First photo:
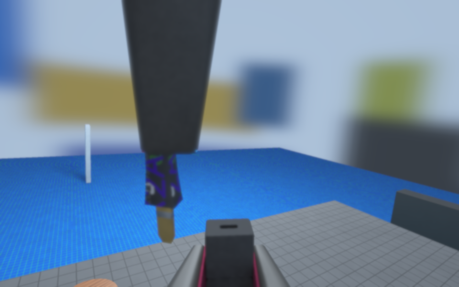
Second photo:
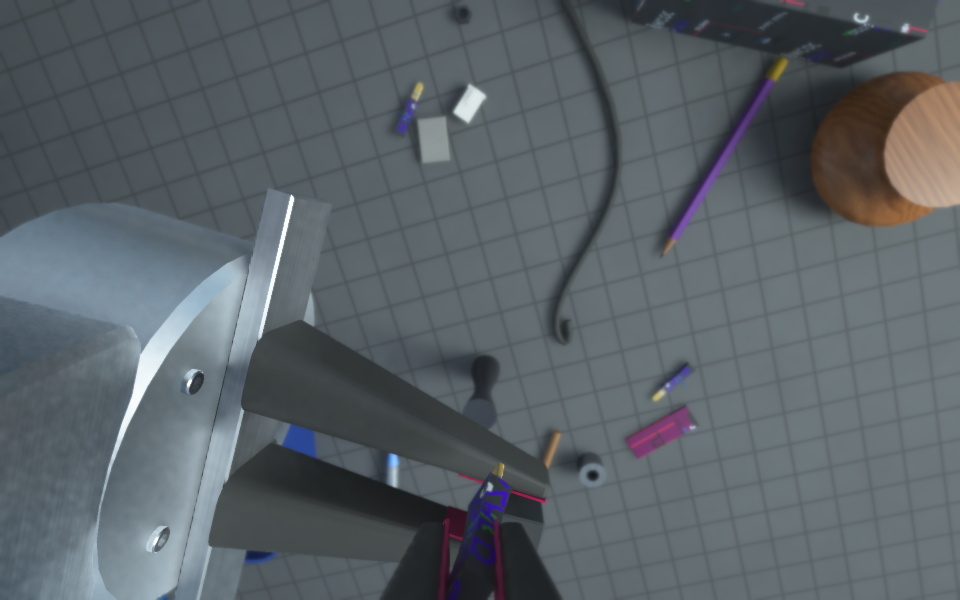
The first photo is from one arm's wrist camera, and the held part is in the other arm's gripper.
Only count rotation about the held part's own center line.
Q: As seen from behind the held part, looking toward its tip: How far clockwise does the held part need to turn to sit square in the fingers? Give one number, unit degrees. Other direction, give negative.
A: -31.1
